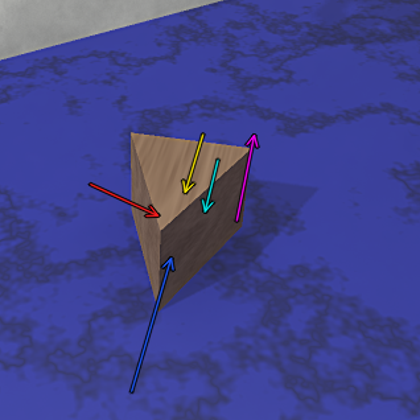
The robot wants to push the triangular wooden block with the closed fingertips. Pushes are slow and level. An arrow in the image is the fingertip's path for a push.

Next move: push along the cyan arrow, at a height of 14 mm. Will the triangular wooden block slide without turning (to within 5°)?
No.
